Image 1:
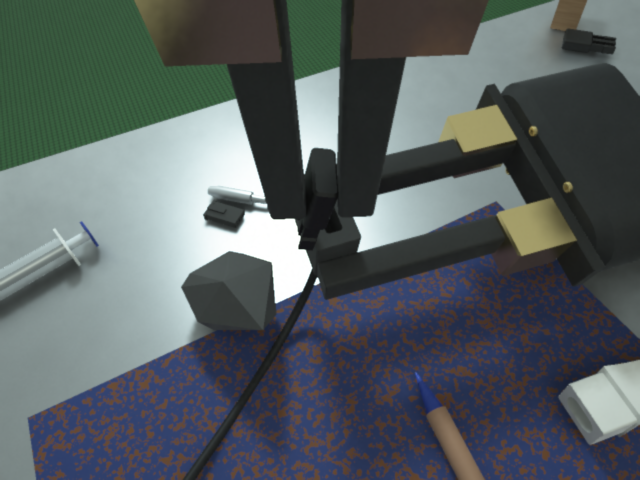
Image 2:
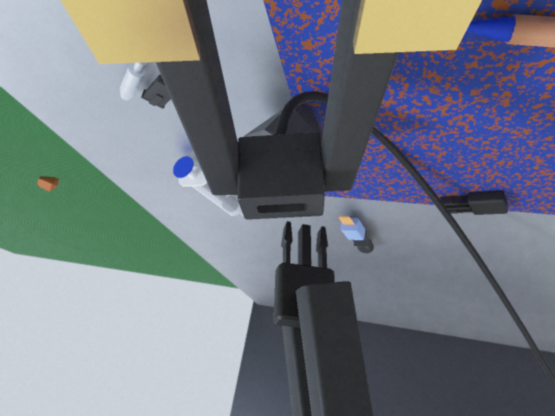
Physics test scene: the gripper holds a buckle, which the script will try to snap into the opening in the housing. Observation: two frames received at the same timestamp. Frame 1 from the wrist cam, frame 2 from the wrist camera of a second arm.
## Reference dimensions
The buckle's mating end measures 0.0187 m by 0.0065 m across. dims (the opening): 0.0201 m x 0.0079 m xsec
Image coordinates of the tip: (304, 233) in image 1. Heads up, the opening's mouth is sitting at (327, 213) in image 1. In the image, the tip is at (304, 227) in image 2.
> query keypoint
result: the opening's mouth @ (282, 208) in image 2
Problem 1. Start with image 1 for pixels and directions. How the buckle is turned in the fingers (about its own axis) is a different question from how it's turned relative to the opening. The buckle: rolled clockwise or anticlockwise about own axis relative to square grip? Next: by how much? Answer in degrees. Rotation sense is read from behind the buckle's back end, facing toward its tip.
anticlockwise, 1°
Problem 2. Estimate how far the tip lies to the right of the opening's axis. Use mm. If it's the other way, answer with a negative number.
-9.1
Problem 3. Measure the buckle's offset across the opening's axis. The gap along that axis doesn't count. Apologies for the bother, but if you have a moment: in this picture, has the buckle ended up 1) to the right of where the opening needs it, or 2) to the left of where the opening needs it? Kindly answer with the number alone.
2
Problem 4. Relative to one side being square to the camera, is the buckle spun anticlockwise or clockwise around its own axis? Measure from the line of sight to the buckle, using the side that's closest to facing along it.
anticlockwise
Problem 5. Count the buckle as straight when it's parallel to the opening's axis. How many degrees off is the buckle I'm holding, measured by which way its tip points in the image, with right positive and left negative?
-8°
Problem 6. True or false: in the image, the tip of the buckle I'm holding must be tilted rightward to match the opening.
True
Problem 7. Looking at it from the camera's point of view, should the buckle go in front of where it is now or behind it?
behind
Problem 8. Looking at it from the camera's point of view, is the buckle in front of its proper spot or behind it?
front
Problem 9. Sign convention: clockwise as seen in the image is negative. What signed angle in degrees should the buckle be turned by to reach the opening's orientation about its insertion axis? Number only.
17
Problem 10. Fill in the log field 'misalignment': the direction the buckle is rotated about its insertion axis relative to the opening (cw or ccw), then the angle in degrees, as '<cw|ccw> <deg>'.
cw 17
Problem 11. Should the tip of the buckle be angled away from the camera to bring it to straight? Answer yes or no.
yes
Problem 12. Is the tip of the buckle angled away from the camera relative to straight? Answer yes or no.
no
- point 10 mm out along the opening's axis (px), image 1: (328, 201)
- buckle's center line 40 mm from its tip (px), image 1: (324, 172)
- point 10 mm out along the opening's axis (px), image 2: (283, 231)
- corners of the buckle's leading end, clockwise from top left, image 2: (286, 220), (325, 226), (321, 234), (283, 228)
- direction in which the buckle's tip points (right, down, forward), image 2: [0.03, -0.83, 0.55]
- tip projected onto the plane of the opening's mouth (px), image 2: (303, 220)
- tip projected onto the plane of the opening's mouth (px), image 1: (304, 237)
